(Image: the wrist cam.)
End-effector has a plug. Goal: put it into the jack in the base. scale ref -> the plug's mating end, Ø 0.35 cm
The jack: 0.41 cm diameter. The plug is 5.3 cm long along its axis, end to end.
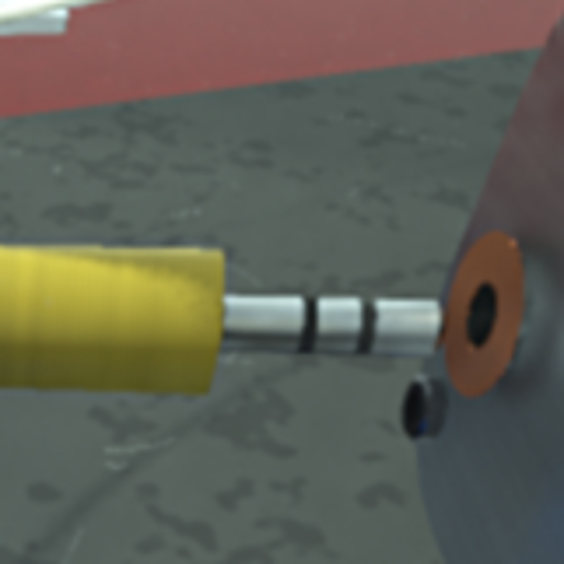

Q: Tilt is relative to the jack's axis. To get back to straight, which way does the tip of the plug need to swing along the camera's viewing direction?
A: Away from the camera

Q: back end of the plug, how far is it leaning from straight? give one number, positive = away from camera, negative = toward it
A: +8°

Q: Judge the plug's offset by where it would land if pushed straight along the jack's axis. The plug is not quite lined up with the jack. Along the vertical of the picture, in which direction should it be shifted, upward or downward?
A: Upward

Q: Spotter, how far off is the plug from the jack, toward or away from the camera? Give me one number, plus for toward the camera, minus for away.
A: -2 mm
